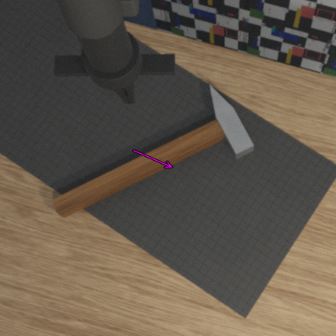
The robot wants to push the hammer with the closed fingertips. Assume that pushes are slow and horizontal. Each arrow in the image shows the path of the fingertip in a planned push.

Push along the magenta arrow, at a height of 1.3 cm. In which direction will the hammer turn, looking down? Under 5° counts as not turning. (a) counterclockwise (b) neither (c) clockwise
a
